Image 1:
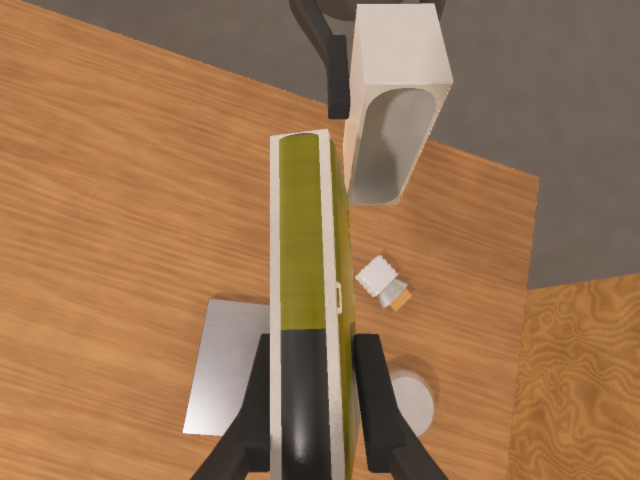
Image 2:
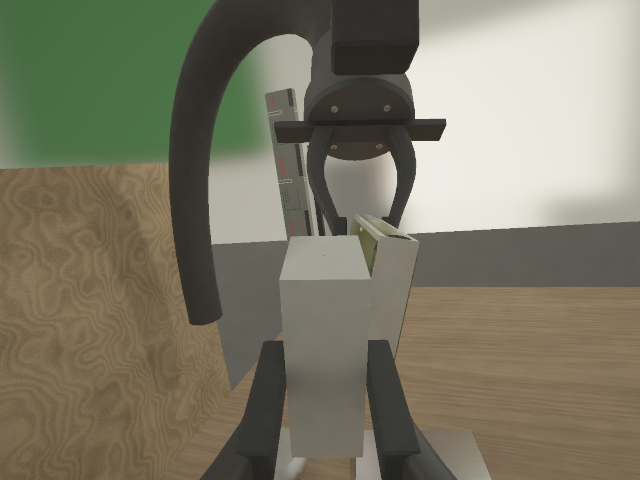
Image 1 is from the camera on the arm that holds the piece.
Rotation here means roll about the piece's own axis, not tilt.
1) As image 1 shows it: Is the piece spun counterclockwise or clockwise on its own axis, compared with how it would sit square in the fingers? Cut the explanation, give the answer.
Counterclockwise
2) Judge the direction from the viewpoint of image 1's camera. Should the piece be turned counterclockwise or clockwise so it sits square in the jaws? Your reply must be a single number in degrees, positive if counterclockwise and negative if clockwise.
-10
